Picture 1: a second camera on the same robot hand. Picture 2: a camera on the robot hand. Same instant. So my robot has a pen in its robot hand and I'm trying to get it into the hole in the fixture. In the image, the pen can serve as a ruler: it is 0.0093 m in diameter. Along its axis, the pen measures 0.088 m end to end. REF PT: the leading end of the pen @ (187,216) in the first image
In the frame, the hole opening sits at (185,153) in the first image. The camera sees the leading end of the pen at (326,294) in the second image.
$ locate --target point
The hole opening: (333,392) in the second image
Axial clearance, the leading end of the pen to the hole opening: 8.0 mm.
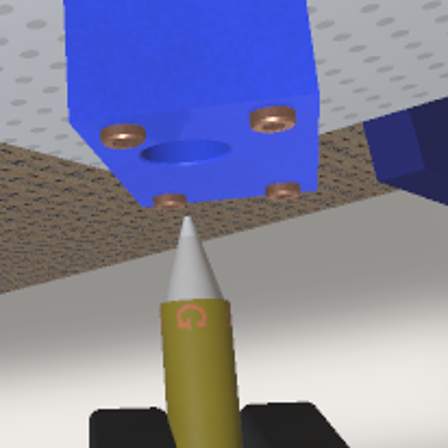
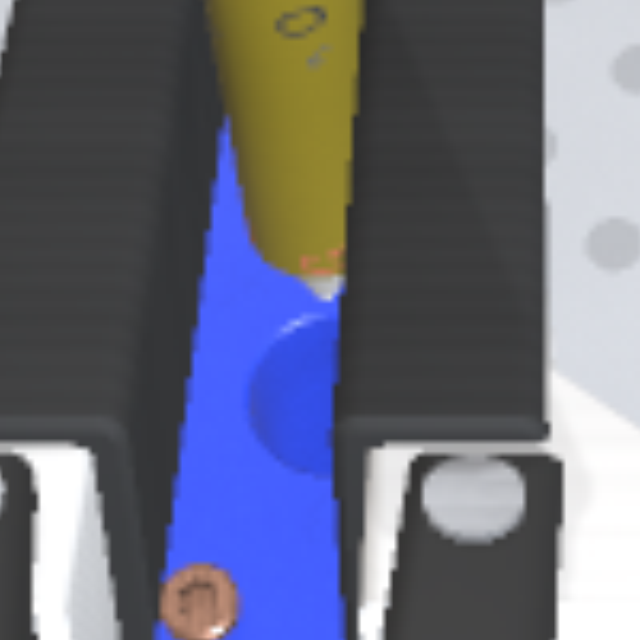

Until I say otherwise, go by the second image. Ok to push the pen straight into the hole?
Not yet. Shift the pen 4 mm closer to the camera. Then slide it straight in.
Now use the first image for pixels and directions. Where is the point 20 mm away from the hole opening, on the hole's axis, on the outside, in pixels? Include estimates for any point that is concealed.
(198,301)
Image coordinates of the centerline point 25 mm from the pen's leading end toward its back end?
(202,408)
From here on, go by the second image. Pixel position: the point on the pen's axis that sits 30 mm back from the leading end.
(296,73)
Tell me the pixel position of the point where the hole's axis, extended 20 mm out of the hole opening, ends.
(313,266)
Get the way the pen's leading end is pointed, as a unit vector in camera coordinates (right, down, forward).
[0.00, 0.52, 0.85]
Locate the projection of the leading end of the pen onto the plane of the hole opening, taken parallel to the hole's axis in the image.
(334,344)
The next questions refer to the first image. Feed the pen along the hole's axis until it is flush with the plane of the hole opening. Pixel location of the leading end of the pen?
(182,160)
